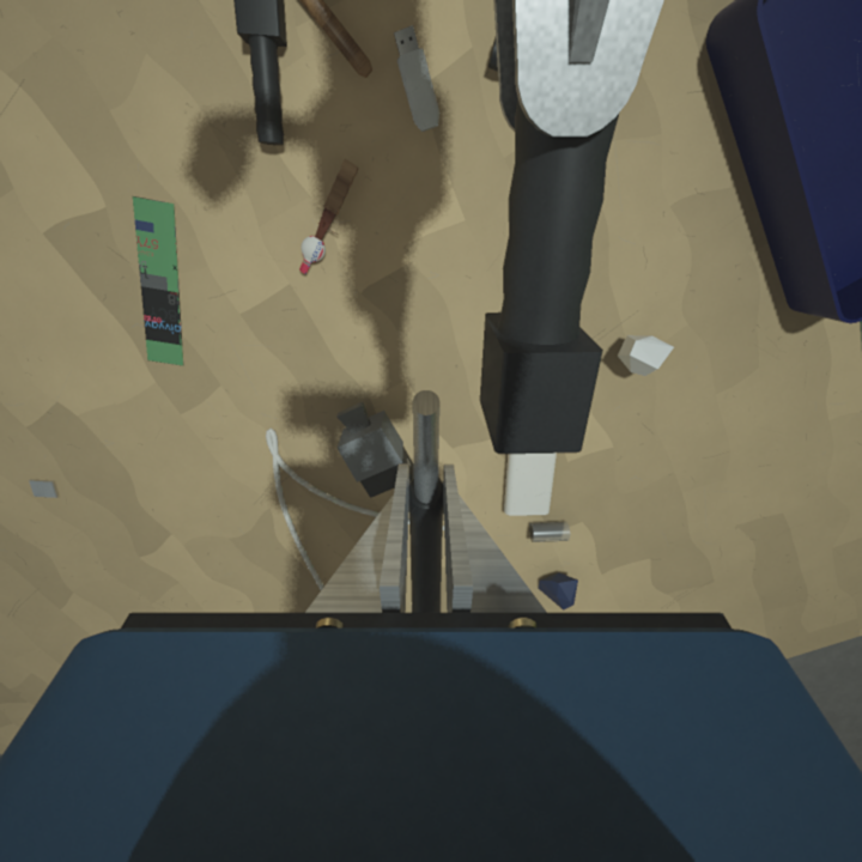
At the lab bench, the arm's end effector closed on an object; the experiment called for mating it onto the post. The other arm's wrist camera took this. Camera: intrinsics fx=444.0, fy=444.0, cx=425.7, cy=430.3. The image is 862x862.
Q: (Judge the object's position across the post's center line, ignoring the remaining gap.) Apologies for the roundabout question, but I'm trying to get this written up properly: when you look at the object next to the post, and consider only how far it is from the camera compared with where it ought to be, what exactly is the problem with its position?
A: It's too close to the camera
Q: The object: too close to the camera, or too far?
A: Too close
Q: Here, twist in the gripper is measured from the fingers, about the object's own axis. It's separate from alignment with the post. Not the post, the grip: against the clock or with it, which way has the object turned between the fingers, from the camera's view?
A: against
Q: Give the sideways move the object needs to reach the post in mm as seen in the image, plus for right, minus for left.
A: -24 mm
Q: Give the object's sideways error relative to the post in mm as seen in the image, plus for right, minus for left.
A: +24 mm
